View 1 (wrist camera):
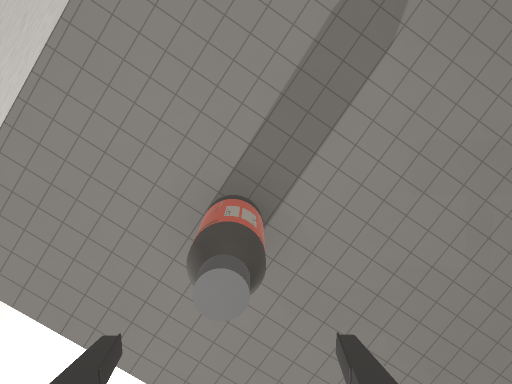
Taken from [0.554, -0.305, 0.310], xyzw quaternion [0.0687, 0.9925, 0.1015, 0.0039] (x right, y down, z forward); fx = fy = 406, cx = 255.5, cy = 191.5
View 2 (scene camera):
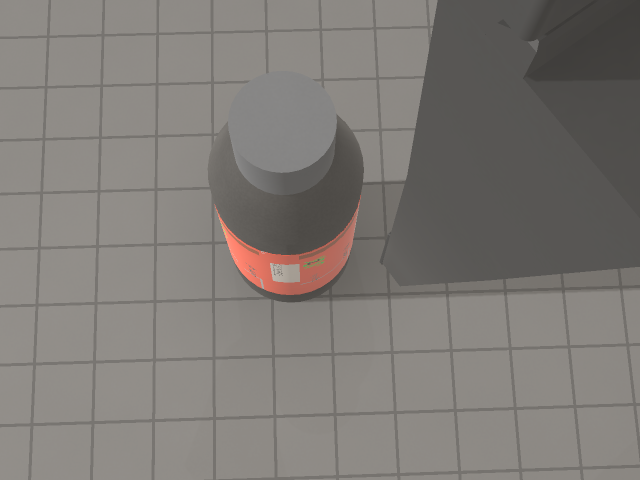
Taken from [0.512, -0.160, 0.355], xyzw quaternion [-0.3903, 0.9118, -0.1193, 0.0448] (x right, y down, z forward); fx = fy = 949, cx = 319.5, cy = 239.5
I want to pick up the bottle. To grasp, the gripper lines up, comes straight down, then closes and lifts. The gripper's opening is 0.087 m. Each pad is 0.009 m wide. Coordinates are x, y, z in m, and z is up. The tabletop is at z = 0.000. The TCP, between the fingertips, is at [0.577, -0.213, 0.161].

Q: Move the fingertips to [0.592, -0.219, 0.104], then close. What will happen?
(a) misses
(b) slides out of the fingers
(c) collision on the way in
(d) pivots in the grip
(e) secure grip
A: e

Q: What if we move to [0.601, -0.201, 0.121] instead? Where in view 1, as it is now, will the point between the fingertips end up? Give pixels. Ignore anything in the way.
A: [191, 325]

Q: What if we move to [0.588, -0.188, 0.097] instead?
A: [223, 323]

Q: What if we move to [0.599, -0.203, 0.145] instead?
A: [187, 350]

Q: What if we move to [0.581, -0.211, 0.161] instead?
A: [219, 348]

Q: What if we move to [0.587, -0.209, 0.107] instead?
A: [218, 295]

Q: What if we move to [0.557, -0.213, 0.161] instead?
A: [278, 336]
